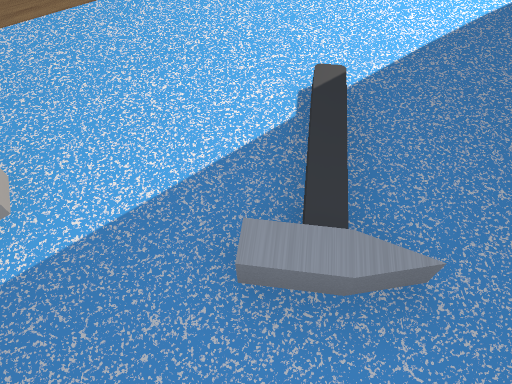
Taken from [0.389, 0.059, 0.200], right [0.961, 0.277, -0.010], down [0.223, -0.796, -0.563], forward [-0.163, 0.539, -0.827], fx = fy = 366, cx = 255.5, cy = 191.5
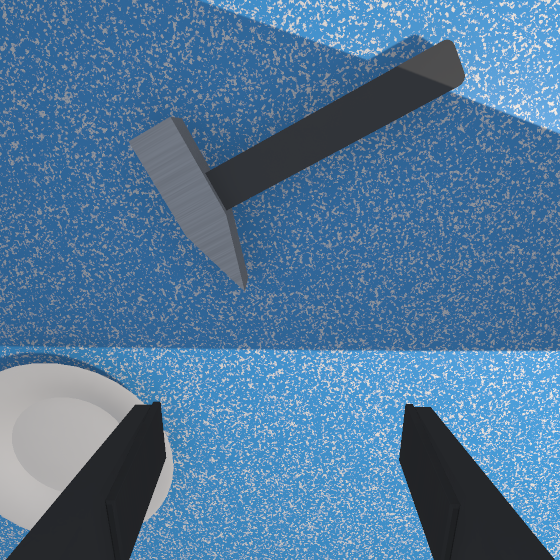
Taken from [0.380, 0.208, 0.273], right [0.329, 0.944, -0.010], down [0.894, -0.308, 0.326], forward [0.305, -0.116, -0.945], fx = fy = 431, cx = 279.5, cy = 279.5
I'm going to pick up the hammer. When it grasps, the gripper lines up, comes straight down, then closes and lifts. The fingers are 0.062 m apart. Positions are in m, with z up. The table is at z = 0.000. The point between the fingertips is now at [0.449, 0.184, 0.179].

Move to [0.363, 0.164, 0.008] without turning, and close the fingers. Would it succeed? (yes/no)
no
